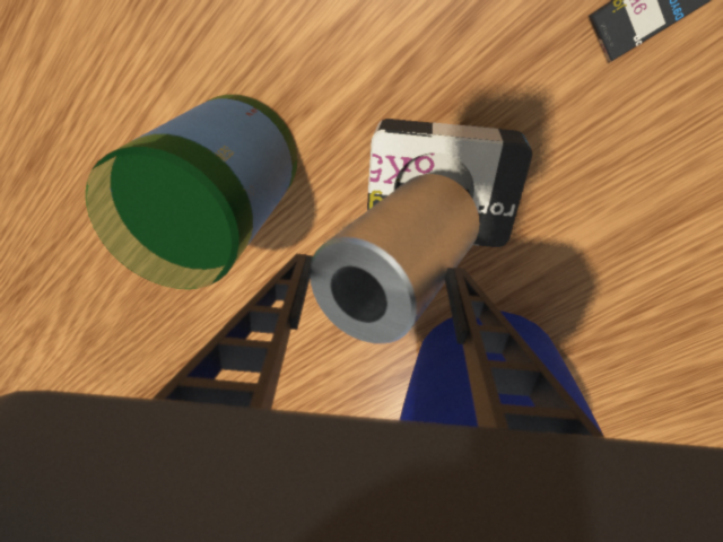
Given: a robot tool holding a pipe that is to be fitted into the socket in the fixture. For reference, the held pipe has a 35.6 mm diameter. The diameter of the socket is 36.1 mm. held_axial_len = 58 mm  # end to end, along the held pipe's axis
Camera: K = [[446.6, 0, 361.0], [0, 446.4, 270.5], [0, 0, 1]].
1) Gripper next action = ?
Swing the pipe's back end 21° right and 3° away from the camera, pivoting on its leading end. Move the pipe 3.4 mm away from the camera. Then push it straight in.
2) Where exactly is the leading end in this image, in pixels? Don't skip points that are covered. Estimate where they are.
[433, 219]
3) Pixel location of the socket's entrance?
[433, 191]
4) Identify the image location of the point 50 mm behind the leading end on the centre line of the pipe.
[371, 281]
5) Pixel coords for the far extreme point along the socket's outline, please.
[432, 227]
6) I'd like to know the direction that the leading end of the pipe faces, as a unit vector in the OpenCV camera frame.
[0.49, -0.46, 0.74]
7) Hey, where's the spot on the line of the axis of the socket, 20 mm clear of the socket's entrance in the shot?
[432, 210]
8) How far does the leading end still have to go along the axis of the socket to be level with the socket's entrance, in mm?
34.3 mm
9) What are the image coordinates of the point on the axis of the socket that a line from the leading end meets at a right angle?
[432, 226]
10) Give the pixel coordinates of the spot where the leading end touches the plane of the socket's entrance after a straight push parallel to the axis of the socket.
[434, 184]
